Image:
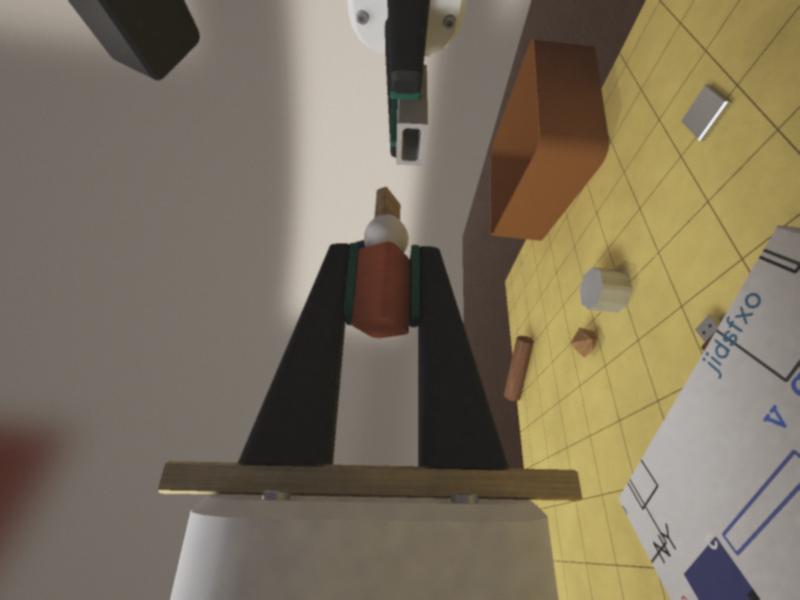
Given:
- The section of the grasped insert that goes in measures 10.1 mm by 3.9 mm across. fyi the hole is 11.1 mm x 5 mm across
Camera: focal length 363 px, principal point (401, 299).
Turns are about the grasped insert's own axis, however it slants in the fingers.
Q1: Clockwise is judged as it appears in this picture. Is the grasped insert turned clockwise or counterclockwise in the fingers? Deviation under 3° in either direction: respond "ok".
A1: Counterclockwise
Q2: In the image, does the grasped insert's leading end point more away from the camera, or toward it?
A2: Away
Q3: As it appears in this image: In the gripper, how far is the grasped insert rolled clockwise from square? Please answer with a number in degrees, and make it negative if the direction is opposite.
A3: -29.9
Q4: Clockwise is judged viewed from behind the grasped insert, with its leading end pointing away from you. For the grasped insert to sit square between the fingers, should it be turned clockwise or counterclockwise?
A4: Clockwise
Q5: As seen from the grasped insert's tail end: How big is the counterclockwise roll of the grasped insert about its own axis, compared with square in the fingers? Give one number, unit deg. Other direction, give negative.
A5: 29.9
